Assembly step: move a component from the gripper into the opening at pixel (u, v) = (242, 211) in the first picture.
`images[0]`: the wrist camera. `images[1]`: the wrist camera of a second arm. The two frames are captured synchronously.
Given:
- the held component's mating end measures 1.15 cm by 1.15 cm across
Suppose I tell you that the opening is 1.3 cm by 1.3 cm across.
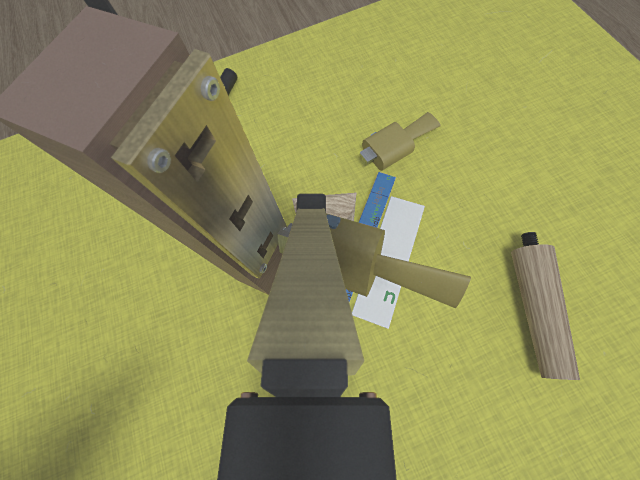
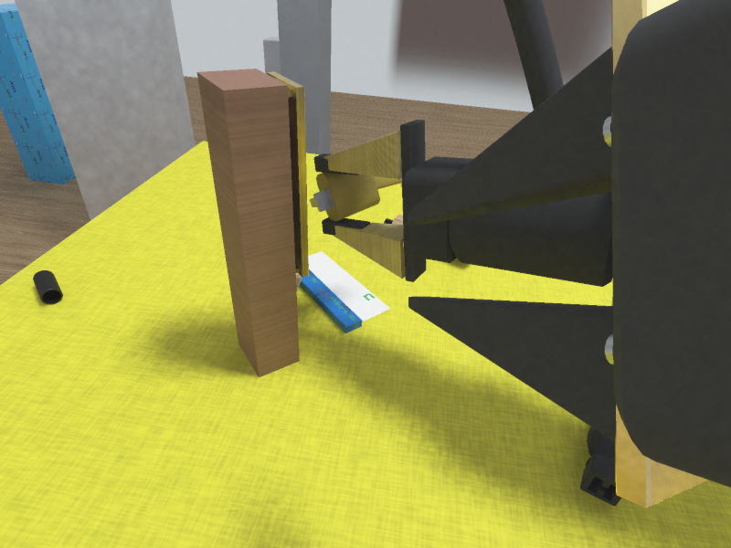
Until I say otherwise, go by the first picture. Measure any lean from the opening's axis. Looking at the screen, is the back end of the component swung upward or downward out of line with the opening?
upward

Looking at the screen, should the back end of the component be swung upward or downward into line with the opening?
downward

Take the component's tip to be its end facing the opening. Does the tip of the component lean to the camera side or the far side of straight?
It leans to the far side, by 6°.

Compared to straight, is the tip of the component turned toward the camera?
No

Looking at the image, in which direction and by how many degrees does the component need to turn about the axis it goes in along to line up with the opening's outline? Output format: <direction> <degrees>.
counterclockwise 25

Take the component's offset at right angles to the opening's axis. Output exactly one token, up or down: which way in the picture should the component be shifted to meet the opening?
up

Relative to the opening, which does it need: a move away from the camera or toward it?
toward

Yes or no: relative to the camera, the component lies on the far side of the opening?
Yes

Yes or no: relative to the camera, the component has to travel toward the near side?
Yes
